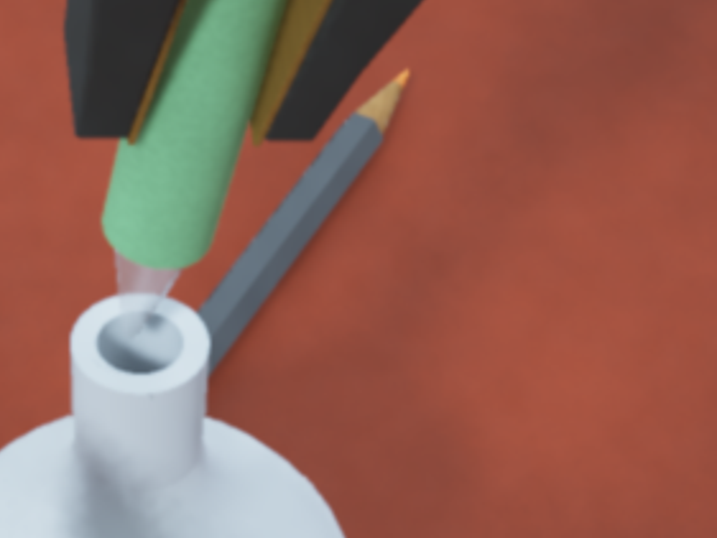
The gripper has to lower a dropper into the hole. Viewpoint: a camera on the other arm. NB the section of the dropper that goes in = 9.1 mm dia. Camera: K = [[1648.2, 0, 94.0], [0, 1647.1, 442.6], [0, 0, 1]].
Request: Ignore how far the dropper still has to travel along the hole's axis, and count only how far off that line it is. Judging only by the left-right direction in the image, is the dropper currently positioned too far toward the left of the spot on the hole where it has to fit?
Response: Yes
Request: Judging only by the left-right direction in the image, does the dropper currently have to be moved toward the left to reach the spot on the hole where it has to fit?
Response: No
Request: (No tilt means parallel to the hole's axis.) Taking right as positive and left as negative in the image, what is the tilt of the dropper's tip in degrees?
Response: -9°
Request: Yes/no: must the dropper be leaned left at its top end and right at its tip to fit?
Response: yes
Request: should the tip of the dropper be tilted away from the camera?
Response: no
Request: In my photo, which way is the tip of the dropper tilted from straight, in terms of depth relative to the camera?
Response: Away from the camera
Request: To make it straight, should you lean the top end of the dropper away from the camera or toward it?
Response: away
